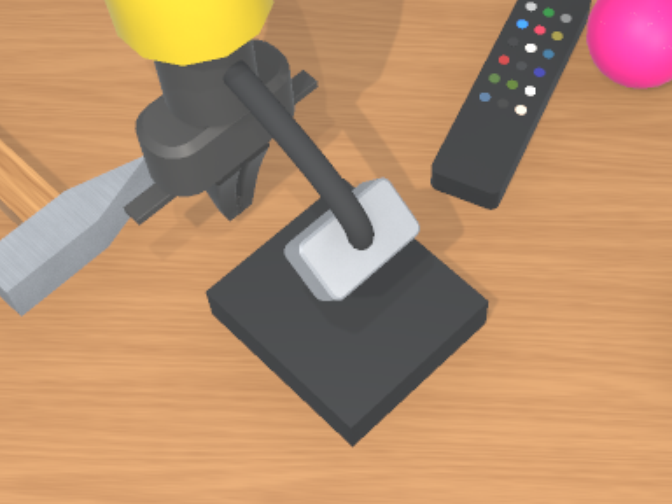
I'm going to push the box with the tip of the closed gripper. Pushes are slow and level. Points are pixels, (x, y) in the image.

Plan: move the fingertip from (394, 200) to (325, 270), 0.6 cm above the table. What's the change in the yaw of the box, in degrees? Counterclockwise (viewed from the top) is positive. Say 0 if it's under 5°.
24
